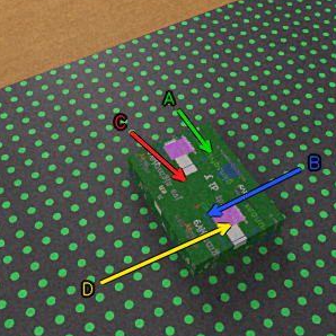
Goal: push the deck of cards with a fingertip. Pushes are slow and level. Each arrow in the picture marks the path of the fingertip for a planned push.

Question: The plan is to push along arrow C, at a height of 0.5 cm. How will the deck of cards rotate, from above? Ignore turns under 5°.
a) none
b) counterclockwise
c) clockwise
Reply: a
